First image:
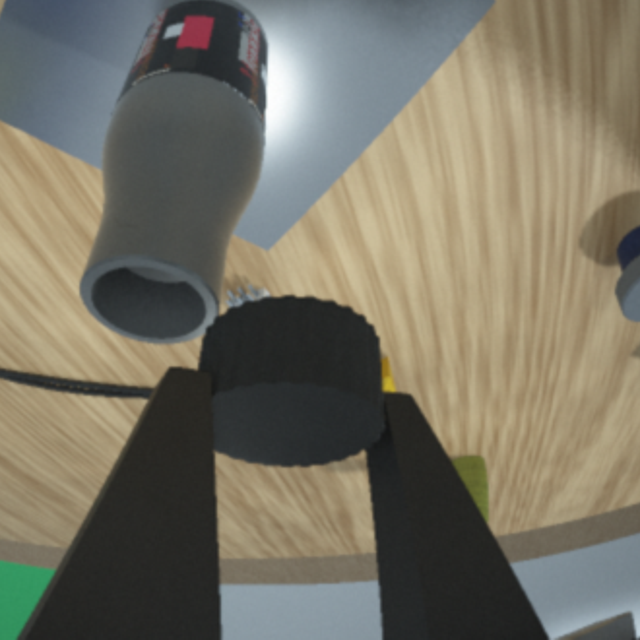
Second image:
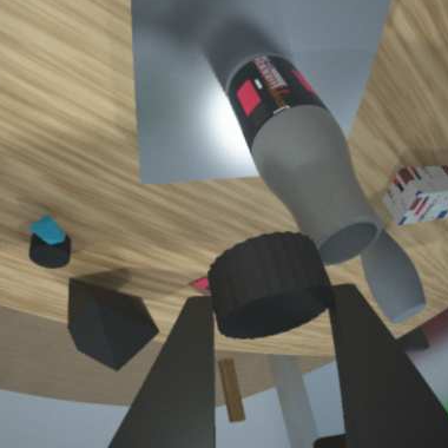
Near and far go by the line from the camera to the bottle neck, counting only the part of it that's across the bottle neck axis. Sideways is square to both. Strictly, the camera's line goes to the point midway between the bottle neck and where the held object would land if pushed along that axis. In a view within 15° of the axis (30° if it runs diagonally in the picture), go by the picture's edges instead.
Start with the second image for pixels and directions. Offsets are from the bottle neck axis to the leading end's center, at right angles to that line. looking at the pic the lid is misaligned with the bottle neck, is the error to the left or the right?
to the left
